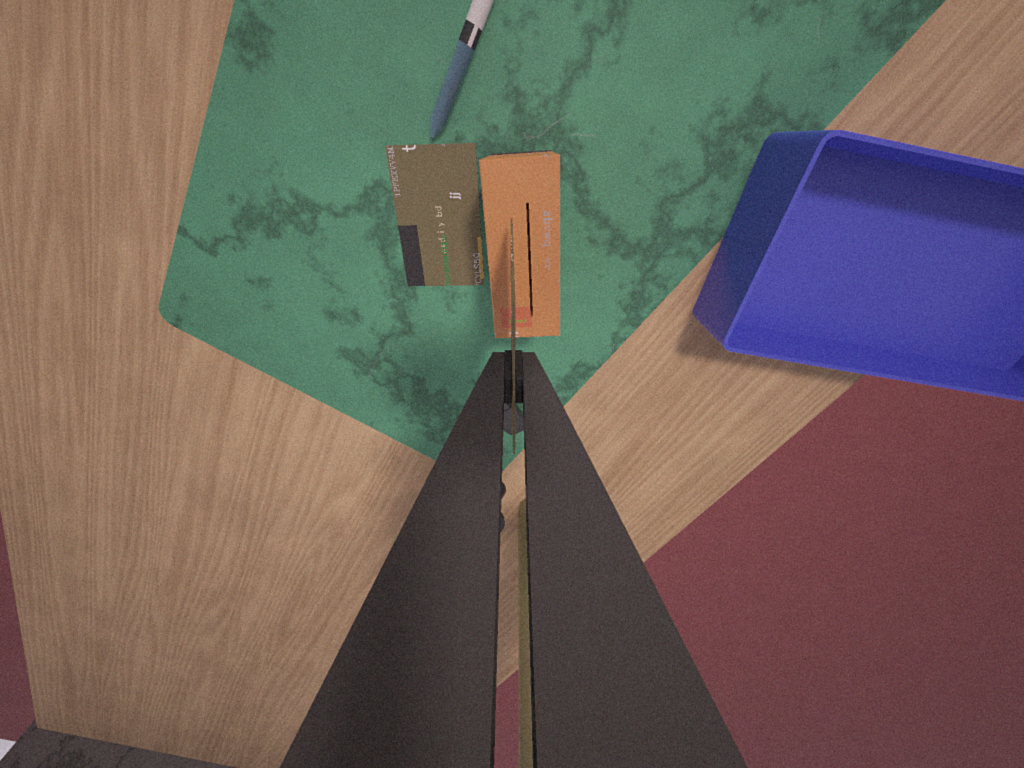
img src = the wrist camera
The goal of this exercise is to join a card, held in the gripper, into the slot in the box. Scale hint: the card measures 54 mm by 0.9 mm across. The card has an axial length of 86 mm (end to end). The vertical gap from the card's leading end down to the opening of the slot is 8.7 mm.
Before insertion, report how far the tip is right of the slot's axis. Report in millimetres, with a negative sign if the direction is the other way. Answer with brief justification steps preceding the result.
Tip at (511, 278), slot at (529, 263)
Gap along the axis ≈ 8.7 mm
Pushed straight in, it lands at (512, 272)
Its miss has a component of 17.3 px left
Scale that way ≈ 2.06 px/mm
Offset = 17.3 / 2.06 = 8.4 mm
=> -8.4
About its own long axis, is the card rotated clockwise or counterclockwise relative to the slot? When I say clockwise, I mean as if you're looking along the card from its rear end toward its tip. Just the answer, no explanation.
Clockwise
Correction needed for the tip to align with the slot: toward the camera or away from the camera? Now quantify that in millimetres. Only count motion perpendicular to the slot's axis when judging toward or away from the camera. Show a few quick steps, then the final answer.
Tip at (511, 278), slot at (529, 263)
Gap along the axis ≈ 8.7 mm
Pushed straight in, it lands at (512, 272)
Its miss has a component of 9.6 px away from the camera
Scale that way ≈ 2.06 px/mm
Offset = 9.6 / 2.06 = 4.7 mm
=> Toward, 4.7 mm
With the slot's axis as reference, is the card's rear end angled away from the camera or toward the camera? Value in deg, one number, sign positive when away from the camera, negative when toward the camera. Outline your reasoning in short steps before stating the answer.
If it were straight, the card would be seen about 17° from end-on
It's seen about 22° from end-on
Its rear end leans 22 - 17 = 5° away from the camera, so its tip points toward the camera
=> 5
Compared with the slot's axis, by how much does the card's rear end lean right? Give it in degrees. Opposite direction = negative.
2
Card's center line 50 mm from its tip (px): (512, 330)
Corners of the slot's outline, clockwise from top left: (526, 205), (529, 204), (533, 314), (530, 315)
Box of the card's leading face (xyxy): [510, 221, 512, 326]
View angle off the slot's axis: 15 deg
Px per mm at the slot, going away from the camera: 2.1
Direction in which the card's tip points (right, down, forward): [-0.01, -0.59, 0.81]
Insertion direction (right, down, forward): [0.03, -0.51, 0.86]
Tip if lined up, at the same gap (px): (529, 268)
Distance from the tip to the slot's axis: 9.6 mm
